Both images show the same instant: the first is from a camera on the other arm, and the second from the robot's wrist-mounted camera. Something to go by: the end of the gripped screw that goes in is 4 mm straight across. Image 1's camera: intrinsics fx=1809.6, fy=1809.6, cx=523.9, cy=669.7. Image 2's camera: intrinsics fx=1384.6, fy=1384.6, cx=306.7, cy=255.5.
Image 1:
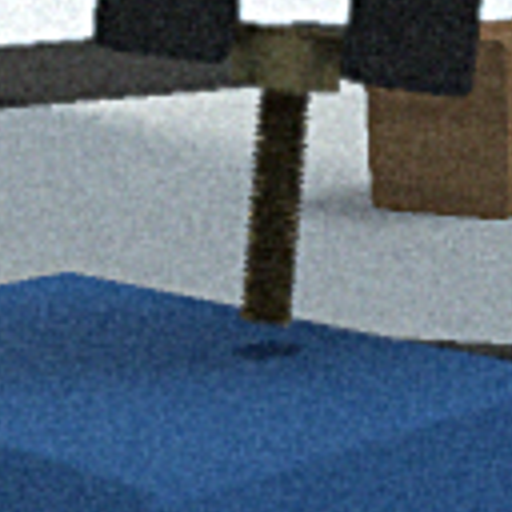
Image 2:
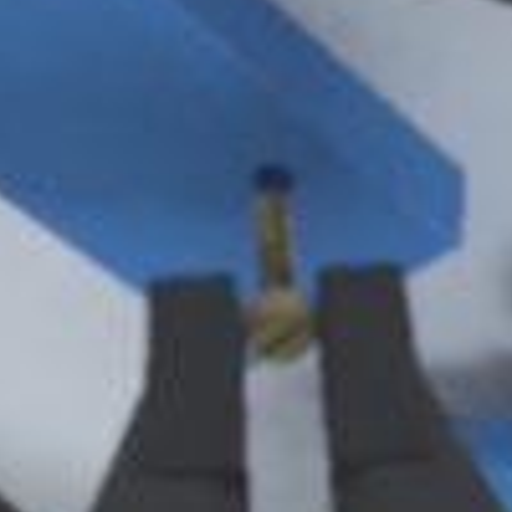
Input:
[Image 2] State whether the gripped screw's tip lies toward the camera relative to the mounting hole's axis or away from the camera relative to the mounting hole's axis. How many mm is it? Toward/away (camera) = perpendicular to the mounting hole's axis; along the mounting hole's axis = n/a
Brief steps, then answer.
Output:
Image 2: tip at (271, 204), mounting hole at (272, 180)
Image 1: tip at (265, 320), mounting hole at (267, 350)
Let g be the gap along the axis, d the offset away from image 2's camera, and s the offset to the right in image 2
s ≈ 0.3 mm
In image 2 it looks 2.6 mm out along the axis: 0.68 g + 0.73 d = 2.6
In image 1 it looks 2.2 mm out along the axis: 0.97 g - 0.23 d - 0.05 s = 2.2
Solving: g = 2.6 mm, d = 1.2 mm
=> Away, 1.2 mm
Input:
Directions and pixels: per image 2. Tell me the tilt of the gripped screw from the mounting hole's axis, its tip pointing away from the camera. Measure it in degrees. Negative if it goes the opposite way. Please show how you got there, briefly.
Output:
If it were straight, the gripped screw would be seen about 44° from end-on
It's seen about 43° from end-on
Its rear end leans 44 - 43 = 1° toward the camera, so its tip points away from the camera
=> 1
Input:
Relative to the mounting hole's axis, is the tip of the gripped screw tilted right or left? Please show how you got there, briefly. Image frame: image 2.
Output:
Tip at (271, 204)
20 mm back along its center line: (280, 338)
If it were straight, that would be at (248, 339)
The difference has a component of 30.5 px right
At about 9.9 px/mm, that's 30.5 / 9.9 = 3.1 mm
Its rear end leans asin(3.1 / 20) = 9° that way, so its tip points left
=> Left
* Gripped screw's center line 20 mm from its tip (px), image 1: (289, 34)
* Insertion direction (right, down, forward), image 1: [0.02, 0.92, 0.40]
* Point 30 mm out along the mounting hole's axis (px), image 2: (237, 389)
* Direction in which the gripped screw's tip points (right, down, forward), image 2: [-0.06, -0.70, 0.71]
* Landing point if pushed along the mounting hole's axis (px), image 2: (274, 189)
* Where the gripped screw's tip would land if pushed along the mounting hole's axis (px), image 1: (267, 354)
